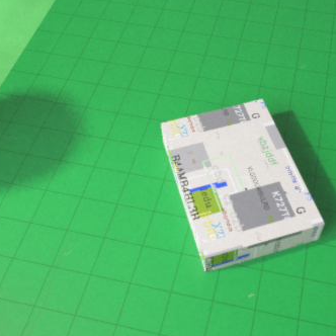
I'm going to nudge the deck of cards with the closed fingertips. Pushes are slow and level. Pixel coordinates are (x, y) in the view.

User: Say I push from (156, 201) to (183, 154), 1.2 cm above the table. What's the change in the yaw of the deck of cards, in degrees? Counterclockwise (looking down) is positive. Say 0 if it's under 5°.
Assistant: -18
